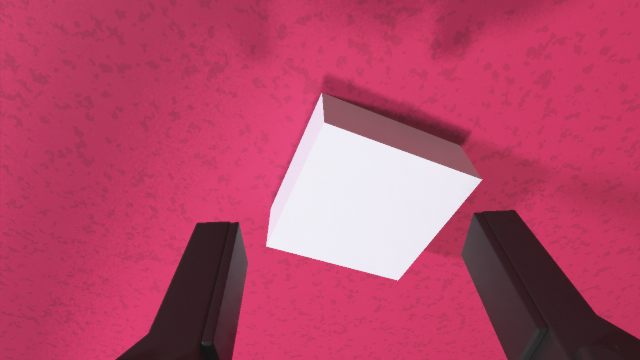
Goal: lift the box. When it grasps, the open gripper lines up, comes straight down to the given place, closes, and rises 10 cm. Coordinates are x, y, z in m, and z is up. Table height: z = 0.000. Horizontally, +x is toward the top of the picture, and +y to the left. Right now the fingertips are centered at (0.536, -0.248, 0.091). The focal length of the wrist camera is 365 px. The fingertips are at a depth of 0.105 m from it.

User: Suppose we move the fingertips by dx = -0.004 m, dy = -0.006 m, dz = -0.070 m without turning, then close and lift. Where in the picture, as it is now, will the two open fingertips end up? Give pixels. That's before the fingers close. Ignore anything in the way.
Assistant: (281, 134) and (423, 129)

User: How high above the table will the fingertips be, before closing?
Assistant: 0.021 m

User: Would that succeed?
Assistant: No
